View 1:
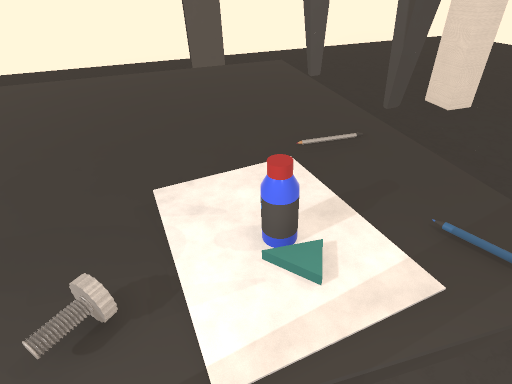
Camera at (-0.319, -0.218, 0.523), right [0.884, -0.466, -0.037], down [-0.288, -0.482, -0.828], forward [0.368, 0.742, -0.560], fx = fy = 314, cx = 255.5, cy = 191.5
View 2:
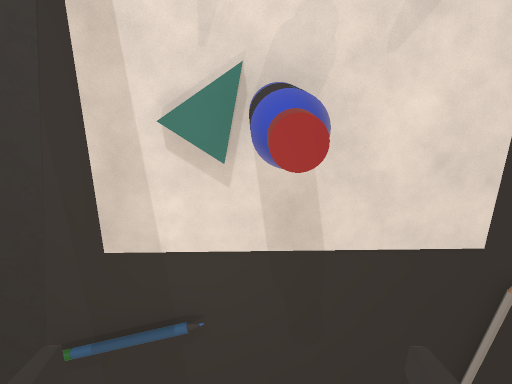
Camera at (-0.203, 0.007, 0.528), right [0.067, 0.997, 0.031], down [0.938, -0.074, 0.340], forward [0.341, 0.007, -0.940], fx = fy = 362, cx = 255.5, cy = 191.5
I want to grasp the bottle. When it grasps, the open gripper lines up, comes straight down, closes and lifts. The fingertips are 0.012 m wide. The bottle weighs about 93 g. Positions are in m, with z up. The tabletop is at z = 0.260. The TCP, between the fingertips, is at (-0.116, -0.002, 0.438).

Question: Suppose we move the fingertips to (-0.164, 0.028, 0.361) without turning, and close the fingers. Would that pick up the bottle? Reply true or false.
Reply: true
